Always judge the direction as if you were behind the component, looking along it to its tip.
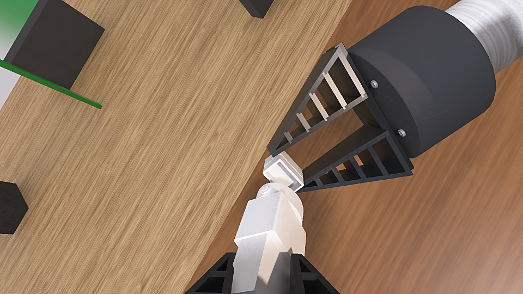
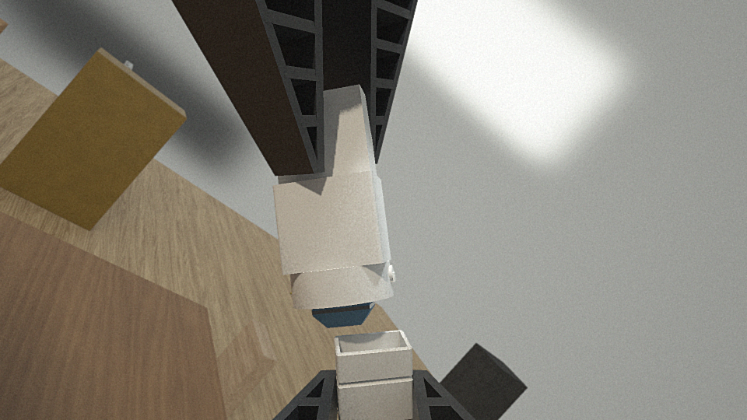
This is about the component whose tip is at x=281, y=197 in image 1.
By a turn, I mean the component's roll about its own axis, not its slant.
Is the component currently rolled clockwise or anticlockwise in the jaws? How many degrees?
28 degrees anticlockwise
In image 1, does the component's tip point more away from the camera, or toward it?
Away
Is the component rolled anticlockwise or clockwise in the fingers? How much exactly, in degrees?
28 degrees anticlockwise
